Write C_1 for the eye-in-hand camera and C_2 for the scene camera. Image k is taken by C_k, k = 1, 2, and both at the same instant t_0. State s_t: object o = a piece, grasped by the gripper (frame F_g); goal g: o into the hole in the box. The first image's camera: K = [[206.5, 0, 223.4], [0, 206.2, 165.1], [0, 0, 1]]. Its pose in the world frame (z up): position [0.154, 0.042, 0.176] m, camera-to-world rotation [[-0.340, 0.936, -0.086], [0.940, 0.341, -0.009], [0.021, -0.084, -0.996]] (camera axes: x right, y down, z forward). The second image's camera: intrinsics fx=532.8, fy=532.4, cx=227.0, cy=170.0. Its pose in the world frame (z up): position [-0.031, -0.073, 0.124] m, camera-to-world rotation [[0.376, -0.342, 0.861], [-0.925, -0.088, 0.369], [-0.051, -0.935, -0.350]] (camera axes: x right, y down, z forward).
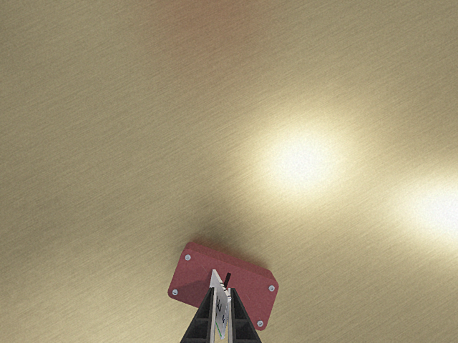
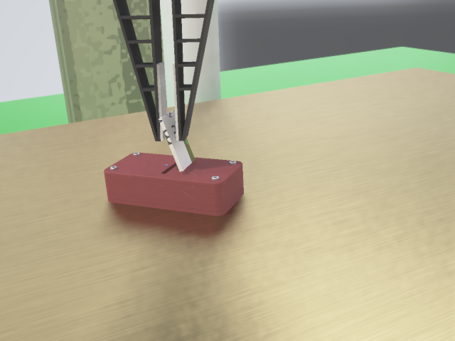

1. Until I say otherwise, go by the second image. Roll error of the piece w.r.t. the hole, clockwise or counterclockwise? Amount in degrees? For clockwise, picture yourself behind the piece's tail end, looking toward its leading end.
counterclockwise, 10°
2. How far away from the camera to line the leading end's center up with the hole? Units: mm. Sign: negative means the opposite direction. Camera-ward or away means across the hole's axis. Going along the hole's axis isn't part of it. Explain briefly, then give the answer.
The second image: leading end at (187, 165), hole at (172, 166)
The first image: leading end at (210, 285), hole at (223, 289)
Let g be the gap along the axis, d the offset away from the second image's camera, and s the offset to the right in the second image
s ≈ 8.6 mm
In the second image it looks -0.5 mm out along the axis: 0.94 g + 0.34 d = -0.5
In the first image it looks -2.8 mm out along the axis: 0.44 g + 0.89 d + 0.1 s = -2.8
Solving: g = 1.2 mm, d = -4.7 mm
So: 4.7
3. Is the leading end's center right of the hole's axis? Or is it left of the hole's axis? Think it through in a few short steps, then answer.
Leading end at (187, 165), hole at (172, 166)
Gap along the axis ≈ 1.2 mm
Pushed straight in, it lands at (188, 167)
Its miss has a component of 14.9 px right
Scale that way ≈ 1.73 px/mm
Offset = 14.9 / 1.73 = 8.6 mm
So: right
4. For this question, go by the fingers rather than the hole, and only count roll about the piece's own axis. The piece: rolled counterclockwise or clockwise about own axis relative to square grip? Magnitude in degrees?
clockwise, 10°
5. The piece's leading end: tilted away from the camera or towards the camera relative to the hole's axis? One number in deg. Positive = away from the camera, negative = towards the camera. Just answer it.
-10
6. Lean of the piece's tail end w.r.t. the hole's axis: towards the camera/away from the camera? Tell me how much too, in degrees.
away, 10°
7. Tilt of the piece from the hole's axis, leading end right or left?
right
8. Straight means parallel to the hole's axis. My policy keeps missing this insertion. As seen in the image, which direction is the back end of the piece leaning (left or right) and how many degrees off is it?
Left, 17 degrees
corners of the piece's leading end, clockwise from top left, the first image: (212, 269), (215, 269), (209, 302), (206, 302)
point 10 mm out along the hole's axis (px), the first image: (224, 297)
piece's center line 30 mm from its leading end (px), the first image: (224, 316)
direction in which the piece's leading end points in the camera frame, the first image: [-0.33, -0.05, 0.94]
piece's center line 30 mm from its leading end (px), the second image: (168, 117)
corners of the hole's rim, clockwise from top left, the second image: (160, 173), (180, 159), (184, 159), (165, 173)
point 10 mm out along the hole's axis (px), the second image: (171, 150)
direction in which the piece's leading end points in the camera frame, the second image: [0.35, 0.91, 0.20]
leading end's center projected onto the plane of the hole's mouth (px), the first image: (211, 285)
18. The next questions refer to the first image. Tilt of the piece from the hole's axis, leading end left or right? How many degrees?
left, 18°
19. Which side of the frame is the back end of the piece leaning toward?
Right
